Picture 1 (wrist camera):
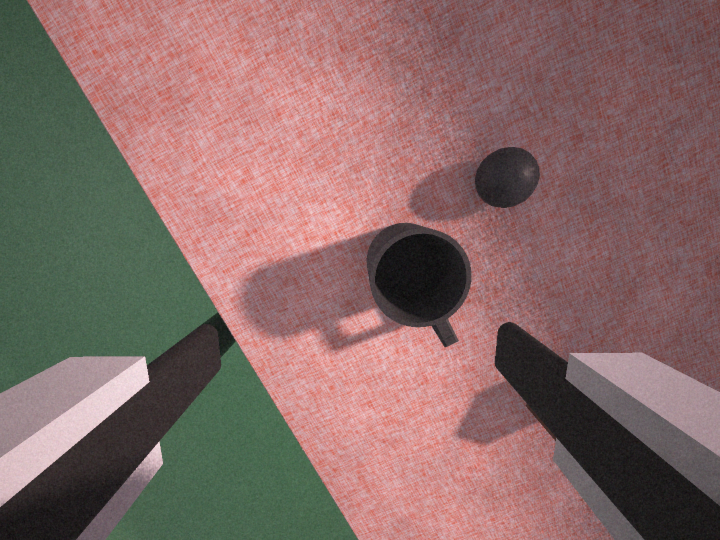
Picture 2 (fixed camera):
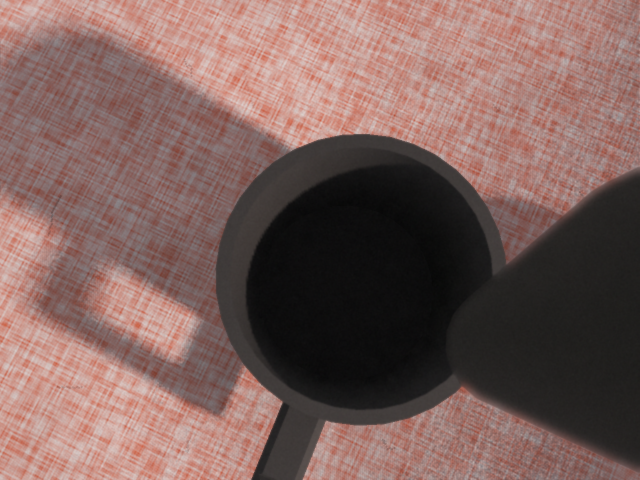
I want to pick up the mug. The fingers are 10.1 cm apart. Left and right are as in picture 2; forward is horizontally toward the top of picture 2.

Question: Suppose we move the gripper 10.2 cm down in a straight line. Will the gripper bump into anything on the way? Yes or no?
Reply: No
